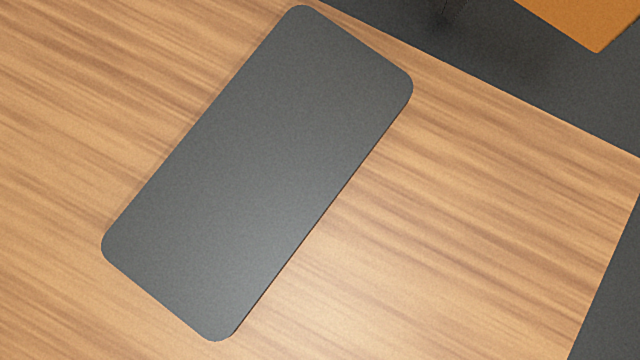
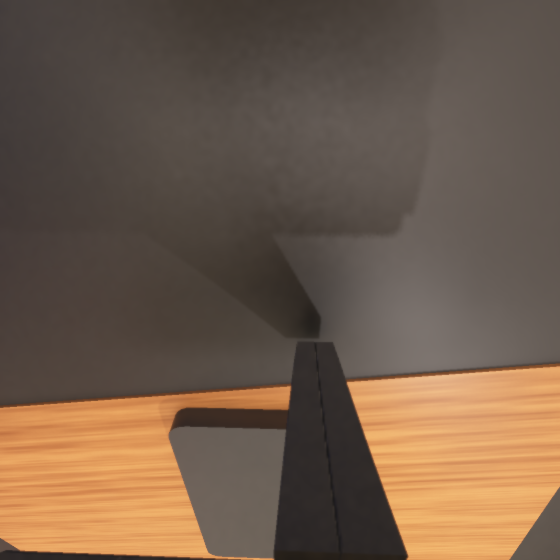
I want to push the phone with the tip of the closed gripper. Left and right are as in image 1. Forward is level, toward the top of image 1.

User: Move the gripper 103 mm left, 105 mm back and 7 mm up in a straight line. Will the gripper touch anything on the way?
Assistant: Yes
